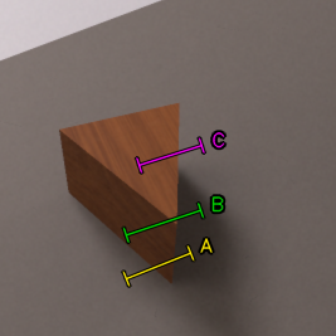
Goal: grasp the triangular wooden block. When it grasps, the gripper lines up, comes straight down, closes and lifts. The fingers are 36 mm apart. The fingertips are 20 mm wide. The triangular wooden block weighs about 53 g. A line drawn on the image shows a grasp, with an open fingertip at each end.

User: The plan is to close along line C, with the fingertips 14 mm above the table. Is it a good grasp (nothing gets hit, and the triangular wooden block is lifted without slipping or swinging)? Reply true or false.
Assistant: false
